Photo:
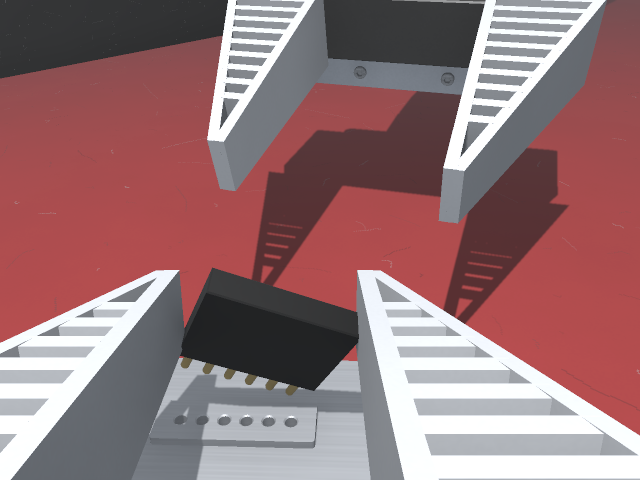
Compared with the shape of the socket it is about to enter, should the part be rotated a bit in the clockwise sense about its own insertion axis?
Yes
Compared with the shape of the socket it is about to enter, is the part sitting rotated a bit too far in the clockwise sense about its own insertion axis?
No
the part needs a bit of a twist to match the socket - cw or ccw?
cw
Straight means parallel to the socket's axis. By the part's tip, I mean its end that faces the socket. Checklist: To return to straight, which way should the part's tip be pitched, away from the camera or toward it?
The tip should be pitched 23.9° toward the camera.
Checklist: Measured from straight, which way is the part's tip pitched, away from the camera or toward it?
The tip is pitched 23.9° away from the camera.
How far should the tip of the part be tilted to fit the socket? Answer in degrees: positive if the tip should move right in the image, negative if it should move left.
+20.0°
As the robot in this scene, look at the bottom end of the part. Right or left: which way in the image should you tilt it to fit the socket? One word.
right
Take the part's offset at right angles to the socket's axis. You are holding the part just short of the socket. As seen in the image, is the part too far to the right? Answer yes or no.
Yes
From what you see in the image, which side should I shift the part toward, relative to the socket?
The left
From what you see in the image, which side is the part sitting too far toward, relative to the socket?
The right
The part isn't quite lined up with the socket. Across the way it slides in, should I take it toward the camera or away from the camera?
toward
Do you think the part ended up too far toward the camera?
No
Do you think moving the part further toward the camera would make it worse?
No
